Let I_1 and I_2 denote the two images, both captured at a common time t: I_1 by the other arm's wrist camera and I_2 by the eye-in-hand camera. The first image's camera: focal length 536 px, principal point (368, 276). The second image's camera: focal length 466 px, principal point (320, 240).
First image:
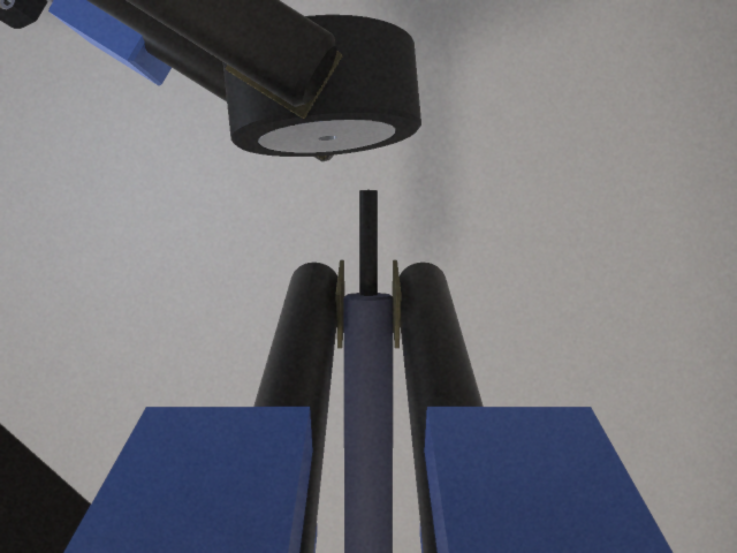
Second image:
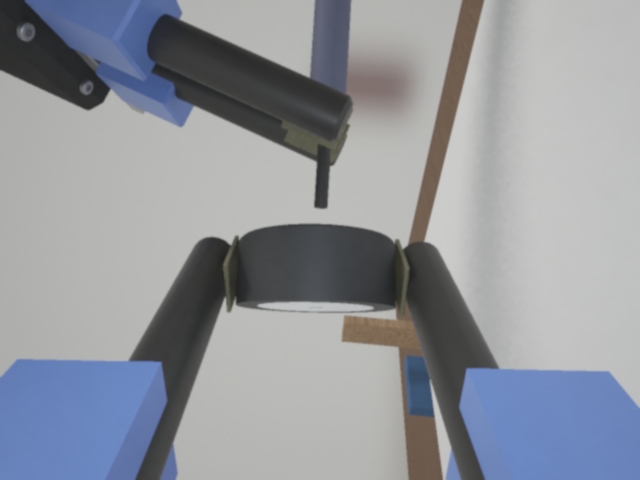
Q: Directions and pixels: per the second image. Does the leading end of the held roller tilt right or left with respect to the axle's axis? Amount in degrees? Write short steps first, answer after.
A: Leading end at (317, 242)
10 mm back along its center line: (316, 278)
If it were straight, that would be at (314, 278)
The difference has a component of 1.4 px right
At about 3.65 px/mm, that's 1.4 / 3.65 = 0.4 mm
Its rear end leans asin(0.4 / 10) = 2° that way, so its leading end points left
So: Left, 2°
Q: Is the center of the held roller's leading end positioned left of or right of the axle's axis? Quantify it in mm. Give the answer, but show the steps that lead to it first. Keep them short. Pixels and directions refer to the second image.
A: Leading end at (317, 242), axle at (320, 207)
Gap along the axis ≈ 11.7 mm
Pushed straight on, it lands at (319, 201)
Its miss has a component of 1.5 px left
Scale that way ≈ 3.44 px/mm
Offset = 1.5 / 3.44 = 0.4 mm
So: Left, 0.4 mm
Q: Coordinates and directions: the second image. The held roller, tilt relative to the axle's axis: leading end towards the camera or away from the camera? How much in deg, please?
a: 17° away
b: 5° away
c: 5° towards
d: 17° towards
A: b
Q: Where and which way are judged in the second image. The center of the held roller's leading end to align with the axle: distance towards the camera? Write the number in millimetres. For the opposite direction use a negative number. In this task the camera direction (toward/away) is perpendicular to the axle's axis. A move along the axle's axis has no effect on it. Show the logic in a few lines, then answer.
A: The second image: leading end at (317, 242), axle at (320, 207)
The first image: leading end at (327, 138), axle at (368, 190)
Let g be the gap along the axis, d the offset away from the second image's camera, and s the offset to the right in the second image
s ≈ -0.4 mm
In the second image it looks 9.7 mm out along the axis: 0.98 g + 0.19 d = 9.7
In the first image it looks -9.2 mm across the axis (right is positive): 1.0 d = -9.2
Solving: g = 11.7 mm, d = -9.2 mm
So: -9.2
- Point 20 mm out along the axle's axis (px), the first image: (368, 101)
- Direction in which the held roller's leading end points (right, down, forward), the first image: [0.10, 0.99, 0.04]
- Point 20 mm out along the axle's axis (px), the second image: (316, 274)
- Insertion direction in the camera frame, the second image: [0.06, -0.99, 0.13]
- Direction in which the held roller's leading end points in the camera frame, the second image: [0.02, -0.98, 0.22]
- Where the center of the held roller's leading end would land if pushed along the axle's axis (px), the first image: (328, 190)
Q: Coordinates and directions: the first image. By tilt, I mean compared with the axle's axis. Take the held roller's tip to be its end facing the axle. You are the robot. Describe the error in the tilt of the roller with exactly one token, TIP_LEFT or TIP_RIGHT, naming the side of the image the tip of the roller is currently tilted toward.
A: TIP_RIGHT
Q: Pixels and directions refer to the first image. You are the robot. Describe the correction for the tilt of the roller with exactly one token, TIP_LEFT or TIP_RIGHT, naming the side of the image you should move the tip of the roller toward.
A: TIP_LEFT
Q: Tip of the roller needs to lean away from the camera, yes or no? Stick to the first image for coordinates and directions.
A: Yes
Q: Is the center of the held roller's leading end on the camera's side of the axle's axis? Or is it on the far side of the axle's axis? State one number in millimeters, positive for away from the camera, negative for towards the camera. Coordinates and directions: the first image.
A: -0.1
